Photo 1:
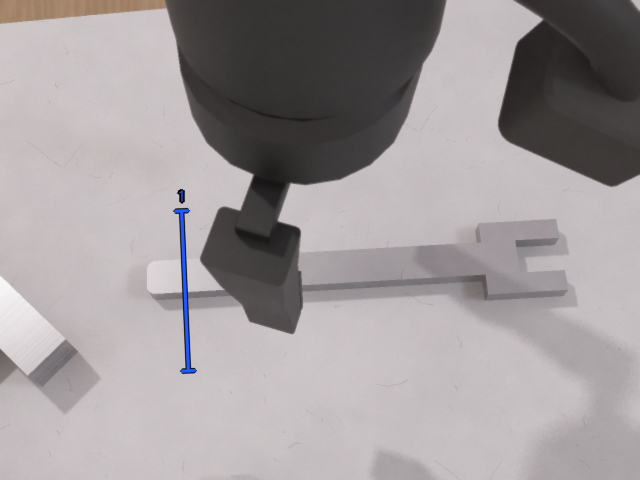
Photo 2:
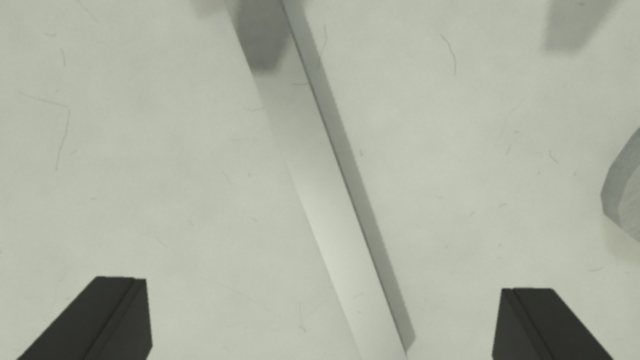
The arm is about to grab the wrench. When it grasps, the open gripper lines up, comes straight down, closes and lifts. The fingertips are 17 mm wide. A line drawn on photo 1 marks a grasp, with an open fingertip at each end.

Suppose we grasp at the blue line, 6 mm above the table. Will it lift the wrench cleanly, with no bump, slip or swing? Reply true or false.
true
